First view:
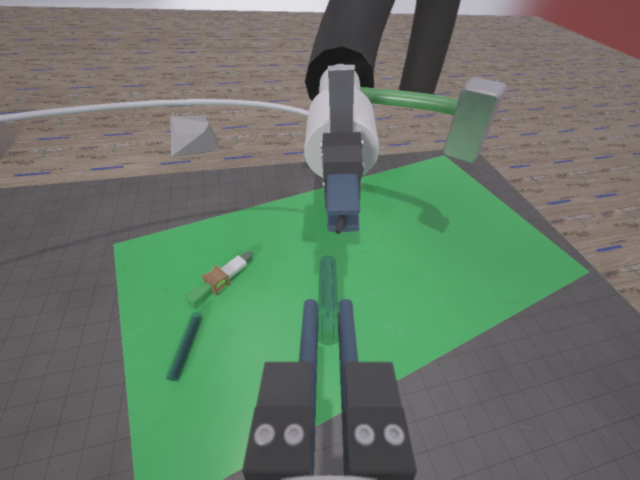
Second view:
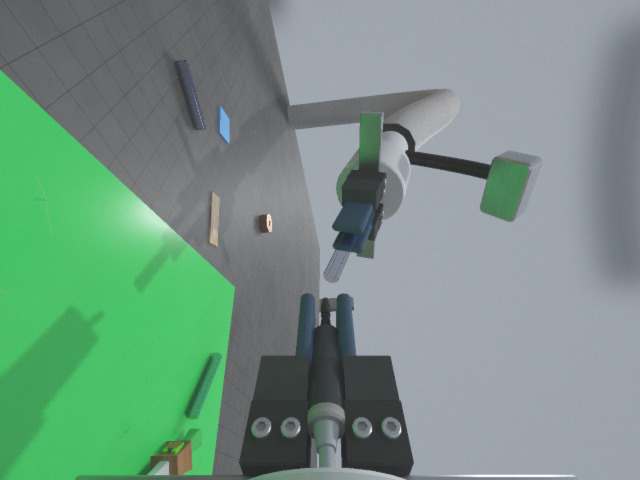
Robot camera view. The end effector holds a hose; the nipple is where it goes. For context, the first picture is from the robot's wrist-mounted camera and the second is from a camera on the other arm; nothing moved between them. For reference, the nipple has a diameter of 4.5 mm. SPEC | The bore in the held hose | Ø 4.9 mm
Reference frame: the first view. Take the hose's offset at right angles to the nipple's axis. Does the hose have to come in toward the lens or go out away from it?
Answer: out
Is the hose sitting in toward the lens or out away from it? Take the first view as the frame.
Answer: in
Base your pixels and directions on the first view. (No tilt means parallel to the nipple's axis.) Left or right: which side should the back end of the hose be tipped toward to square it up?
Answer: Left
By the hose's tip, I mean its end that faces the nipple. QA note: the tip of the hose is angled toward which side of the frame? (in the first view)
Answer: Left
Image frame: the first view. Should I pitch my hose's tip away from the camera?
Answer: No.
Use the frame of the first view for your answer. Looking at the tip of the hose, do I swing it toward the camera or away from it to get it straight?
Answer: Toward
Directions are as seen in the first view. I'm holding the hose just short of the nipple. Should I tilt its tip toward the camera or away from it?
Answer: Toward the camera.
